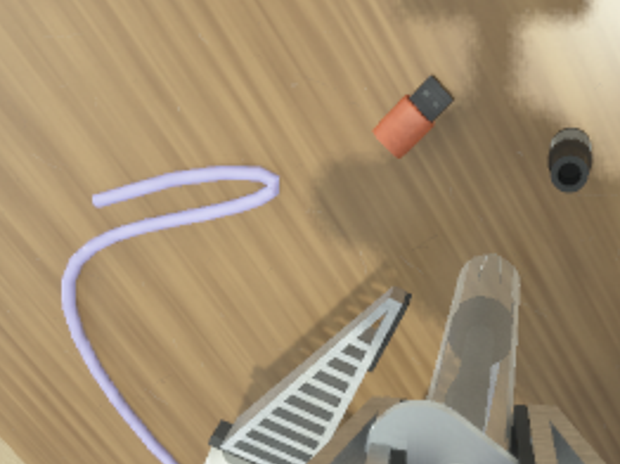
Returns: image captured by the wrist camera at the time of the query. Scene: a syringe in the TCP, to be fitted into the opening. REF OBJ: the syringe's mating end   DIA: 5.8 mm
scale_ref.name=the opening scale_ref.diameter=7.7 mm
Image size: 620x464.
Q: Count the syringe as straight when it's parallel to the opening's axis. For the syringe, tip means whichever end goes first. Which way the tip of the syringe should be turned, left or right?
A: It should be turned to the right.
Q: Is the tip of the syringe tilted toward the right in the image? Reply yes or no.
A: no
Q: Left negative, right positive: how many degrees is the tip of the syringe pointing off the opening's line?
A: -3.0°
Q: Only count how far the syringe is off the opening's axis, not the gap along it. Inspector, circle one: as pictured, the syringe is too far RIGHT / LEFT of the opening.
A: Left
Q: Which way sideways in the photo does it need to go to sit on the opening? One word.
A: right
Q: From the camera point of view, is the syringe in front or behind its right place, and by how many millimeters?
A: Behind, 10.6 mm
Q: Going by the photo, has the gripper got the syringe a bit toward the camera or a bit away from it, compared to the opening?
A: A bit away from the camera, 10.6 mm.
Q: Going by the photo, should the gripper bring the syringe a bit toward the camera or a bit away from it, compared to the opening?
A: A bit toward the camera, 10.6 mm.
